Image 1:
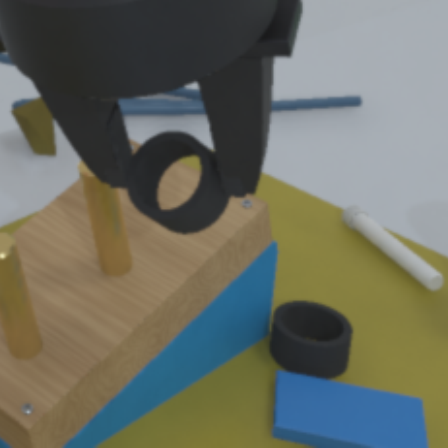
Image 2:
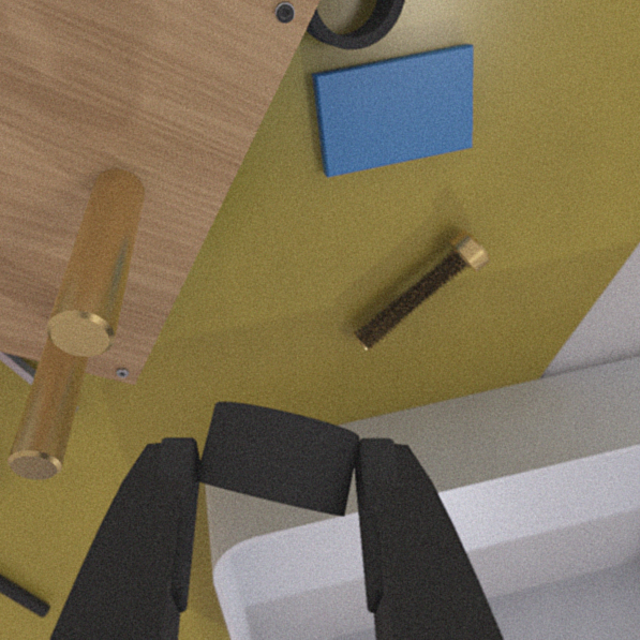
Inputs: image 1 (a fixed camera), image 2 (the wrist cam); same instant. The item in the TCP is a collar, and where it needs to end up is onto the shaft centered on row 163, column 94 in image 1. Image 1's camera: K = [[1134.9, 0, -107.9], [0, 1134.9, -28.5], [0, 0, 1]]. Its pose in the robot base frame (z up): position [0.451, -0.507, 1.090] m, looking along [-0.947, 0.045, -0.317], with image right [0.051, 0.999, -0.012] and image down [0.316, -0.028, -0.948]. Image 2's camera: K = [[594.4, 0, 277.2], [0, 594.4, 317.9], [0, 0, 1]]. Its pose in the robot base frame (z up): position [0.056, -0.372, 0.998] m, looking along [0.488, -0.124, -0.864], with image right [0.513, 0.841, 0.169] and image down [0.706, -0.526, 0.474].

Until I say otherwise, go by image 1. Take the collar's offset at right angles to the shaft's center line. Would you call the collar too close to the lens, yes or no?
Yes
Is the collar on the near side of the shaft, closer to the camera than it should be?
Yes
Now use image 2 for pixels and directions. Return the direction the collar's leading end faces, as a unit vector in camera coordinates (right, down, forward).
[0.23, -0.94, 0.26]
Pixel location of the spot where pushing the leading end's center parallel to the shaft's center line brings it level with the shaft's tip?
(285, 388)
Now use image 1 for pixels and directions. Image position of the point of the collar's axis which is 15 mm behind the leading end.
(167, 174)
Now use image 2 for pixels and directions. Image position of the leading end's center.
(287, 420)
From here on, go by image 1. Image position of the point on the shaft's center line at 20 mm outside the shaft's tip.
(85, 118)
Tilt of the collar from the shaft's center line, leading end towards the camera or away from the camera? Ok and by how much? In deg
Away, 23°
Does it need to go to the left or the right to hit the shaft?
left
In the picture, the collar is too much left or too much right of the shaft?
Too much right
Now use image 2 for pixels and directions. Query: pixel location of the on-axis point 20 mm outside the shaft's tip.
(56, 426)
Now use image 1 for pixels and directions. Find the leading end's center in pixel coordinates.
(189, 190)
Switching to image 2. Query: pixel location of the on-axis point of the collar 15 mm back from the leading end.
(269, 496)
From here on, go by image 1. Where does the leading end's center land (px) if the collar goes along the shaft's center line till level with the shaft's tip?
(192, 208)
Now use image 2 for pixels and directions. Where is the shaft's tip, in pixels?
(80, 337)
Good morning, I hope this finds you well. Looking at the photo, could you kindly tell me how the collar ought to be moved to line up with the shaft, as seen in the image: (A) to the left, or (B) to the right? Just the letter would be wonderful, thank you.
A
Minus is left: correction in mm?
-40.7 mm
